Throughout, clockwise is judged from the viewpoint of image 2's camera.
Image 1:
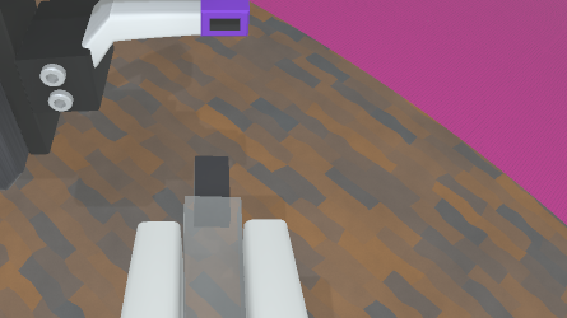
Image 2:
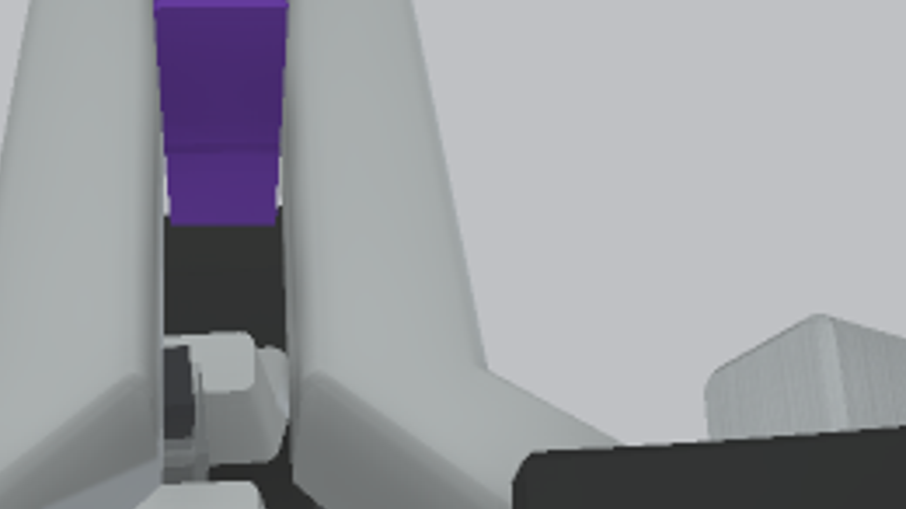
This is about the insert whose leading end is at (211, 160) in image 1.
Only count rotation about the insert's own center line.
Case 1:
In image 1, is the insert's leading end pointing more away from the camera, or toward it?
away
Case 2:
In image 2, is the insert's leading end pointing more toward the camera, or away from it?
toward
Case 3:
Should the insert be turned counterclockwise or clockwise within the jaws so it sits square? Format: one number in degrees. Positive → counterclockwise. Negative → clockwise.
-5.0
